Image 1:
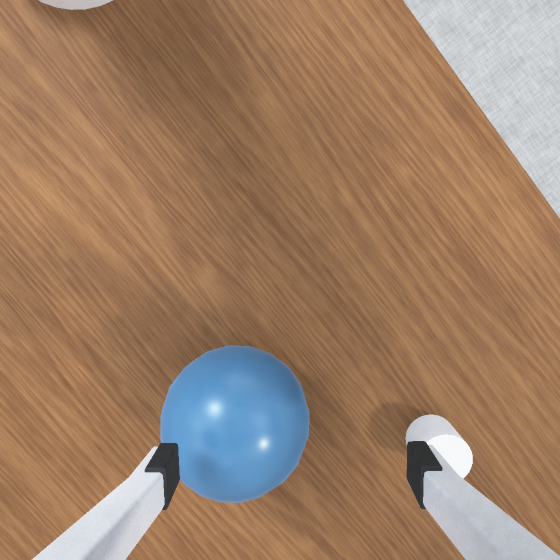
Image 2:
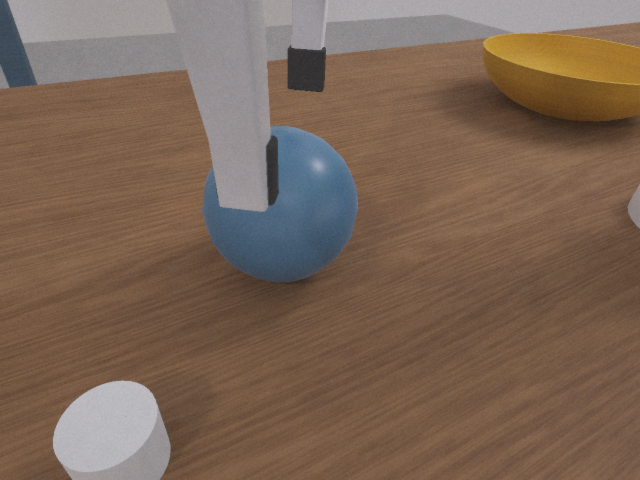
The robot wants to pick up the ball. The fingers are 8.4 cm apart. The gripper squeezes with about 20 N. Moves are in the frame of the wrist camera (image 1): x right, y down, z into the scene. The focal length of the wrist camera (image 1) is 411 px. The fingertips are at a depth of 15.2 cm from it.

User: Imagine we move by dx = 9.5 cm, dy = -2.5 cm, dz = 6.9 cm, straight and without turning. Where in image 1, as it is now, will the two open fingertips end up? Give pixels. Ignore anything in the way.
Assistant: (386, 359) and (544, 357)

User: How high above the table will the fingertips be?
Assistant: 1.2 cm

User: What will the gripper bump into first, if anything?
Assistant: The ball

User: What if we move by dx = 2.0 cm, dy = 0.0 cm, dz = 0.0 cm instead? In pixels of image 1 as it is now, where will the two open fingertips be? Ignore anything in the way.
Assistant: (233, 461) and (461, 460)

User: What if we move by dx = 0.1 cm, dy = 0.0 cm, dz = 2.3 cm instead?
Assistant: (193, 437) and (390, 436)

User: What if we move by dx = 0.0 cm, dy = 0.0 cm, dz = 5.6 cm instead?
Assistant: (206, 412) and (372, 411)

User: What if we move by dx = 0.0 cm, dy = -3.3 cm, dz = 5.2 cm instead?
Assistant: (204, 349) and (374, 347)

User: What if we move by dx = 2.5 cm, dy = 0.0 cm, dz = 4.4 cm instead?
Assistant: (253, 421) and (429, 419)

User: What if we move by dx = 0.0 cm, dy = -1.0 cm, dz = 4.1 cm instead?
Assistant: (200, 402) and (379, 401)

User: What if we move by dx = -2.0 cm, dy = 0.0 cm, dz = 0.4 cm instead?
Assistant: (130, 457) and (350, 455)
